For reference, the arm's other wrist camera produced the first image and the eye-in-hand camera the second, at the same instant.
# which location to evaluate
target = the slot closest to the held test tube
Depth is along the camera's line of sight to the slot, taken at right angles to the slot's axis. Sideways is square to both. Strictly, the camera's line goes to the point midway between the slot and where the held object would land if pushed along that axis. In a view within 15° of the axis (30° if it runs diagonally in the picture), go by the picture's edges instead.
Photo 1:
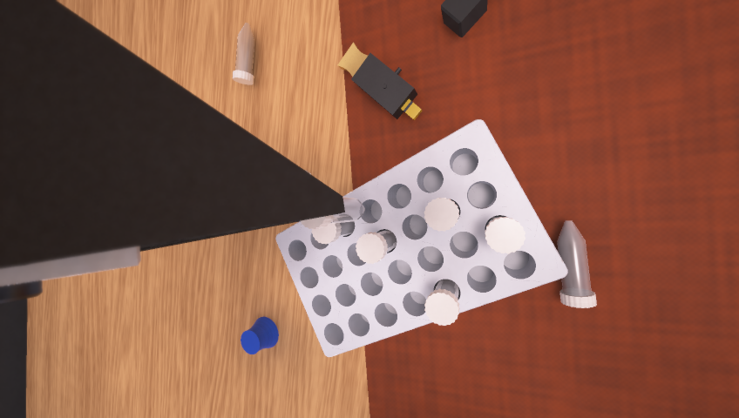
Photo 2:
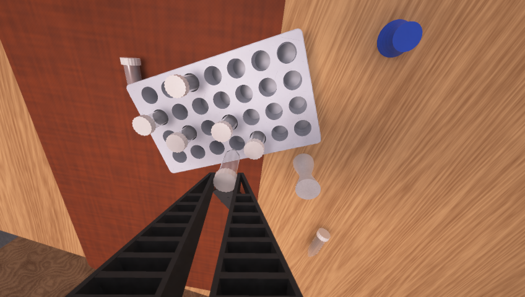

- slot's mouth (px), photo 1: (370, 211)
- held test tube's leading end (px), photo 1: (362, 209)
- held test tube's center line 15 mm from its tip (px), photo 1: (347, 209)
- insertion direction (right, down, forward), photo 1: [0.36, -0.04, 0.93]
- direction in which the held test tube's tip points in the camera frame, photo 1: [0.46, -0.01, 0.89]
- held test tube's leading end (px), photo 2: (233, 150)
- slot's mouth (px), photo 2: (236, 143)
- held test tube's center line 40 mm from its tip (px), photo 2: (225, 181)
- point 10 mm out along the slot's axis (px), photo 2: (234, 148)
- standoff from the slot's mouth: 10.8 mm
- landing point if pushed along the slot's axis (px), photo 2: (236, 144)
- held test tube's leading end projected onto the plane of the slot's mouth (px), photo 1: (370, 208)

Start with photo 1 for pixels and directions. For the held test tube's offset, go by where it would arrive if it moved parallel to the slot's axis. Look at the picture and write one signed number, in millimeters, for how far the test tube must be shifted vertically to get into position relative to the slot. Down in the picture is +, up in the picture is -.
+1.6 mm

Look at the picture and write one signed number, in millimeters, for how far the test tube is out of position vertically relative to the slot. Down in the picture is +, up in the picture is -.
-1.6 mm

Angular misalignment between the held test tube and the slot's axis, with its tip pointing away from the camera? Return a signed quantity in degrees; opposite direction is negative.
-6

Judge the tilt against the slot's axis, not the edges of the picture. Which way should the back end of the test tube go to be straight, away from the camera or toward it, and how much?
Toward the camera, 6 degrees.

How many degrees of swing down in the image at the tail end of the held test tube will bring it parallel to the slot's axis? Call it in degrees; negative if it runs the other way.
2

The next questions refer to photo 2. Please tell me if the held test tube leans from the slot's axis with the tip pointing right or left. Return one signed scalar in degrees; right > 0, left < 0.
-7
